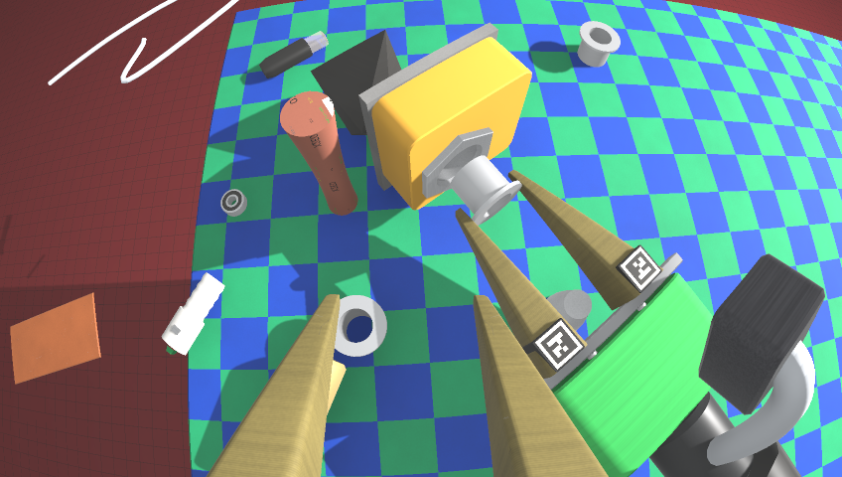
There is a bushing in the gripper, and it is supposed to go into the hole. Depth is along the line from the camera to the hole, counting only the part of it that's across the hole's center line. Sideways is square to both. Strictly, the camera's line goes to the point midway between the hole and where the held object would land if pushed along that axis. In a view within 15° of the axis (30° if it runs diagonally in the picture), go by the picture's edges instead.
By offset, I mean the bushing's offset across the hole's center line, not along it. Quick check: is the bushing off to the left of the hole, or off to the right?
It's off to the right.
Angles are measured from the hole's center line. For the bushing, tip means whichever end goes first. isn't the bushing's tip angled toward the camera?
yes
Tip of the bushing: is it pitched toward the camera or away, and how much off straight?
Toward, 2°
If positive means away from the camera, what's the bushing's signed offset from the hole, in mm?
-3 mm
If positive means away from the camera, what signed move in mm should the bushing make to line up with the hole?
+3 mm
